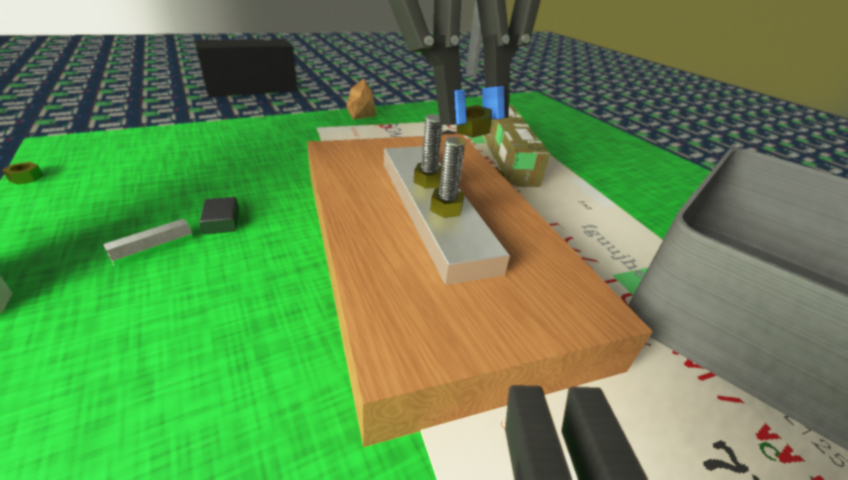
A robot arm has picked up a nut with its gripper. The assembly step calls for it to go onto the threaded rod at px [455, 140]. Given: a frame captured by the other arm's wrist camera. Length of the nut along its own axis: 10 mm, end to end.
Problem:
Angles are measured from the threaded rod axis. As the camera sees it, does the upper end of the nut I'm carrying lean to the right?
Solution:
No

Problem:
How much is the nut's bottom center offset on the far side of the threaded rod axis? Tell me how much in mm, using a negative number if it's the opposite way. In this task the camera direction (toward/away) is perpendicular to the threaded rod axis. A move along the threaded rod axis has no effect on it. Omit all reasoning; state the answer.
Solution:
15

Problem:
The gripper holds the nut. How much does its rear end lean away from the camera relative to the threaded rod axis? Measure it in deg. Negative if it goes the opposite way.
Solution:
-7

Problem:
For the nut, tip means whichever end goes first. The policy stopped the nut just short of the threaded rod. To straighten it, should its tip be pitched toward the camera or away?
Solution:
Its tip should be pitched toward the camera.

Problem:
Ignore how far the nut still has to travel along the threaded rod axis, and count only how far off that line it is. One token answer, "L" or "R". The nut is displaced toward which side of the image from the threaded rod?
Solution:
R

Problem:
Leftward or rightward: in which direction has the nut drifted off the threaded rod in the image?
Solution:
Rightward
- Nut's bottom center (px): (474, 129)
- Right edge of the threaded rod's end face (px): (465, 141)
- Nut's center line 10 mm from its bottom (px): (474, 113)
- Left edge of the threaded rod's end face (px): (445, 139)
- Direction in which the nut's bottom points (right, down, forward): [0.09, 0.75, 0.66]
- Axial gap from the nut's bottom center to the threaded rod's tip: 2 mm
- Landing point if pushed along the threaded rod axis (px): (473, 132)
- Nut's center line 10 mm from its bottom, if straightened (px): (476, 112)
